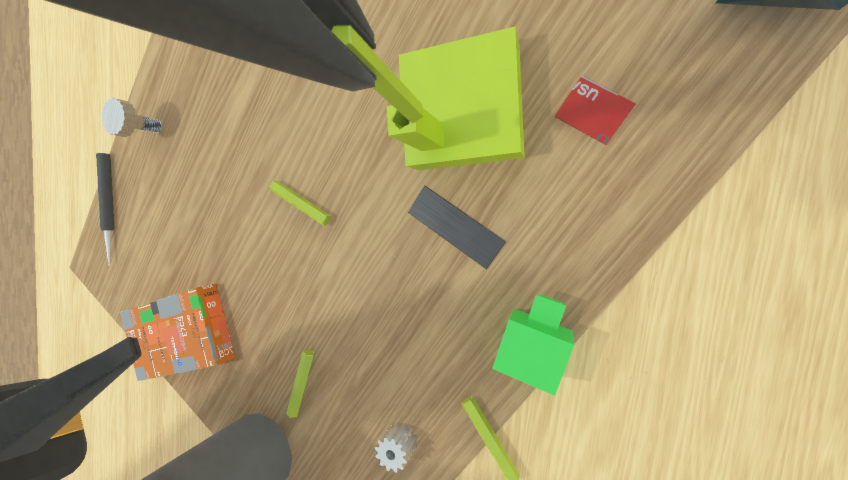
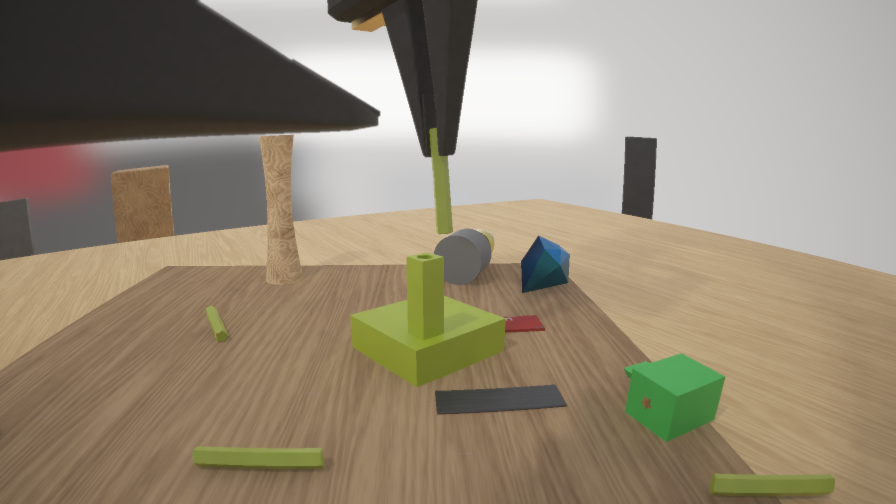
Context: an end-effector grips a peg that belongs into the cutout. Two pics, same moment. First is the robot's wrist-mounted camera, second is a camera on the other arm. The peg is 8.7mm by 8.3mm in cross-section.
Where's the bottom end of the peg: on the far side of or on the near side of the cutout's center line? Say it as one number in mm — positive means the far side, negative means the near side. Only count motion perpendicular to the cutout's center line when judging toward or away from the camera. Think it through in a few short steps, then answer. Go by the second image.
The second image: tip at [444, 233], cutout at [424, 256]
The first image: tip at [415, 113], cutout at [401, 118]
Let g be the gap along the axis, d the offset away from the second image's camera, and s the offset to the right in the second image
s ≈ 10.2 mm
In the second image it looks 12.1 mm out along the axis: 0.97 g + 0.25 d - 0.01 s = 12.1
In the first image it looks -4.9 mm across the axis (down is positive): -1.0 d + 0.06 s = -4.9
Solving: g = 11.2 mm, d = 5.5 mm
Answer: 5.5

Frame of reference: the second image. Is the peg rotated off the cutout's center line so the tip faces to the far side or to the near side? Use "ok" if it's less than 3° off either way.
Near side

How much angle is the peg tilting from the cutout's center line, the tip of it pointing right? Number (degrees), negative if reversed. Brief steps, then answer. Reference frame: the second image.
Tip at [444, 233]
30 mm back along its center line: [440, 175]
If it were straight, that would be at [444, 175]
The difference has a component of 4.0 px left
At about 1.95 px/mm, that's 4.0 / 1.95 = 2.1 mm
Its tail end leans asin(2.1 / 30) = 4° that way, so its tip points right
Answer: 4
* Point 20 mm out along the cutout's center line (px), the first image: [380, 105]
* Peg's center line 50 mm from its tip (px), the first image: [347, 47]
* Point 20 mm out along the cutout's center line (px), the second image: [424, 218]
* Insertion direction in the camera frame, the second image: [0.00, 0.97, 0.24]
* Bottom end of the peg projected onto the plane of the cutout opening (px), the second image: [444, 254]
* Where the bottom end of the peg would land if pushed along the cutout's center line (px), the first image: [424, 119]

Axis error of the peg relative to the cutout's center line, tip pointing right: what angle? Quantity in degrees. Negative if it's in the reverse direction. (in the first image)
0
